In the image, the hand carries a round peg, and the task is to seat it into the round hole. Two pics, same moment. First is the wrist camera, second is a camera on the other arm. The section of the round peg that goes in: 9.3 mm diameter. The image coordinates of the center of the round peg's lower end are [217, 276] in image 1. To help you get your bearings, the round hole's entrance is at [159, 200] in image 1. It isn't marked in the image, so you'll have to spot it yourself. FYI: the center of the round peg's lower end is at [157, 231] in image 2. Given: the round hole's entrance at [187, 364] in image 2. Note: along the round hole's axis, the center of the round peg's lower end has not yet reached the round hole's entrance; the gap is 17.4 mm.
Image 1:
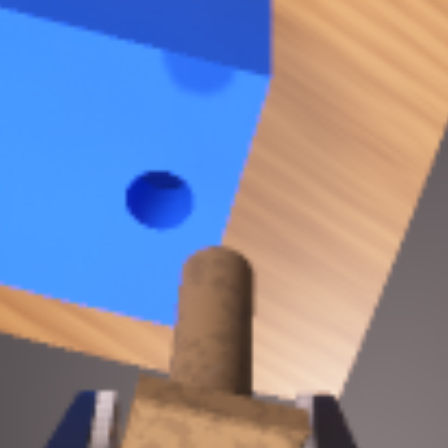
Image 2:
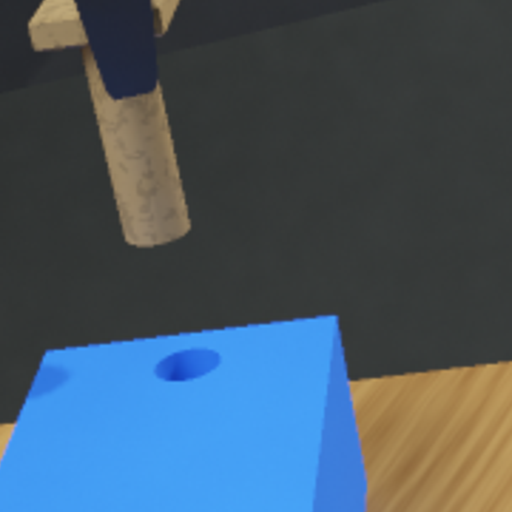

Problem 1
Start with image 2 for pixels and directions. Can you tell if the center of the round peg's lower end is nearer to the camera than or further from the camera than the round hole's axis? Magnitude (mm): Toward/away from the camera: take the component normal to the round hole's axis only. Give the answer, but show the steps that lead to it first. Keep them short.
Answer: Image 2: tip at [157, 231], round hole at [187, 364]
Image 1: tip at [217, 276], round hole at [159, 200]
Let g be the gap along the axis, d the offset away from image 2's camera, and s the offset to the right in image 2
s ≈ 0.0 mm
In image 2 it looks 19.6 mm out along the axis: 0.89 g + 0.45 d = 19.6
In image 1 it looks 8.7 mm across the axis (right is positive): 0.99 d + 0.14 s = 8.7
Solving: g = 17.6 mm, d = 8.8 mm
Final answer: 8.8 mm further
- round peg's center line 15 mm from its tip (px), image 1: [212, 351]
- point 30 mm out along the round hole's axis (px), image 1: [138, 335]
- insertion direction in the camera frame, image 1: [0.00, -0.39, 0.92]
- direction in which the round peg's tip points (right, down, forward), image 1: [0.00, -0.39, 0.92]
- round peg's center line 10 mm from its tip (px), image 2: [143, 167]
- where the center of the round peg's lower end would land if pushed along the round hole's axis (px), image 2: [181, 338]
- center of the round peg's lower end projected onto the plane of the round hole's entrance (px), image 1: [222, 203]
